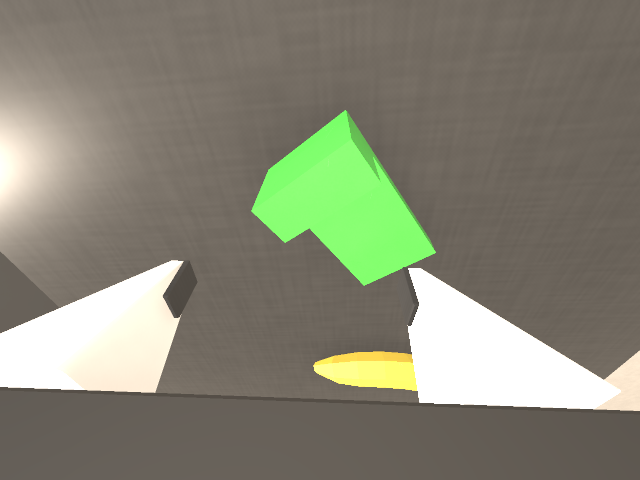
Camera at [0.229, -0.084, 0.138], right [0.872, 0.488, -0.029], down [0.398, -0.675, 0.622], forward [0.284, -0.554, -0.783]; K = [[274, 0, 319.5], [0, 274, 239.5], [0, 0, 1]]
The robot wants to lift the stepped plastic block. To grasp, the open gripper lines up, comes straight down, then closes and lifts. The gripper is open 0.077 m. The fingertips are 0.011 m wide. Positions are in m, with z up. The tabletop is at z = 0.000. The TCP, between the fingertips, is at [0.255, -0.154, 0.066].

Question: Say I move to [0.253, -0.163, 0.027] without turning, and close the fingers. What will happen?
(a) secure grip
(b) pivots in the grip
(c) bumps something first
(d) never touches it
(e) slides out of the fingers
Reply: e

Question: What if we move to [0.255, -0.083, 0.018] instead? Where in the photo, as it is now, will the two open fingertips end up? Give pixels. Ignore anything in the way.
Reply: [290, 59] and [500, 63]

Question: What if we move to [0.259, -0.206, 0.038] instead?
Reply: [198, 293] and [333, 297]
